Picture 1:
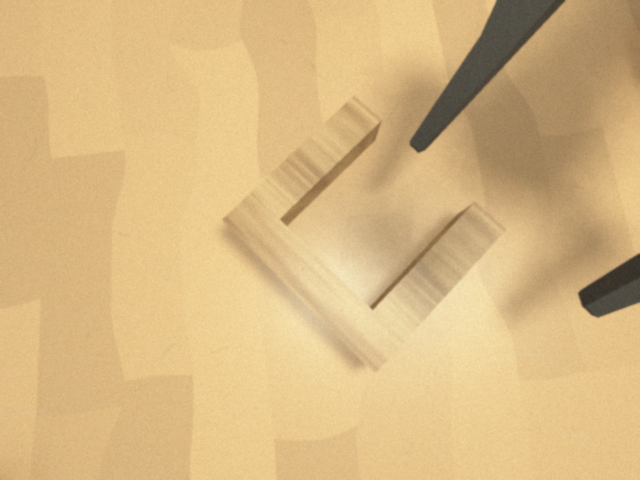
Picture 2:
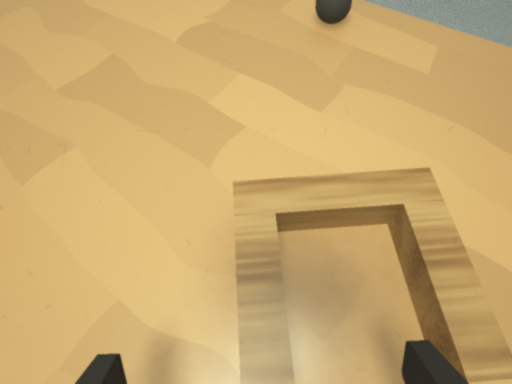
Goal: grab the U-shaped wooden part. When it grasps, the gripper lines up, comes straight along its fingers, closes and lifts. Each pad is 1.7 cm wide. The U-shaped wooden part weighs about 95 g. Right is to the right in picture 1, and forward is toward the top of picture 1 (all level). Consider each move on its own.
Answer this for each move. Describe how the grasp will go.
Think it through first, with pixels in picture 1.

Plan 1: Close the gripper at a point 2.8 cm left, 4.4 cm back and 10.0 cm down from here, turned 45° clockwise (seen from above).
Open fingertips: [399, 385] and [396, 245]
Their height above the table: -5.2 cm
Way in: a finger hits the table at [535, 222].
Answer: A finger hits the table on the way in.

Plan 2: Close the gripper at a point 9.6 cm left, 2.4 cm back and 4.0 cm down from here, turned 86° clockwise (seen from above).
Open fingertips: [241, 345] and [358, 217]
Their height above the table: 0.7 cm
Way in: clear.
The fingers overlap it by 3.9 cm from their tips.
Width at the pads: 2.2 cm
Once gripped, the pads press on it head-on.
Weight: about 95 g
Center of mass: [348, 242]
The pads can hold that.
Answer: It's held firmly, and lifts cleanly.
